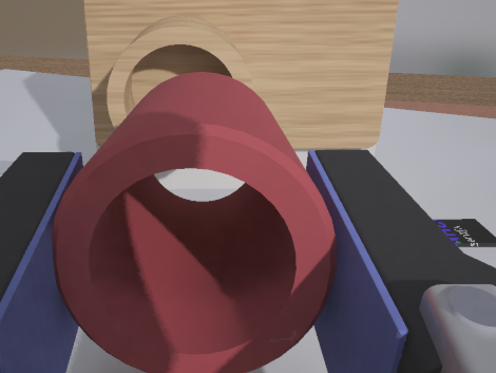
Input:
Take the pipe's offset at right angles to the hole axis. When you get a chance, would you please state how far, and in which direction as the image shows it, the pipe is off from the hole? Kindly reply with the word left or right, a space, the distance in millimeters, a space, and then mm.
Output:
right 6.0 mm
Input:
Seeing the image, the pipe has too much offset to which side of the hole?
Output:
The right
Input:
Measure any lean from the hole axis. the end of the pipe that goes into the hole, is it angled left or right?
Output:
right
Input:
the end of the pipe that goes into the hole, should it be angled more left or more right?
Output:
left
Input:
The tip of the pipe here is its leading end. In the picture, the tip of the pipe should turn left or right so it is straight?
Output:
left
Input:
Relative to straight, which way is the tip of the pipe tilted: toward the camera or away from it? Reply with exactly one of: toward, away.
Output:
away
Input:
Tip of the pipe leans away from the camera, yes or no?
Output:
Yes
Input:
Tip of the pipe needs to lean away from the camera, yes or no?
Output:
No
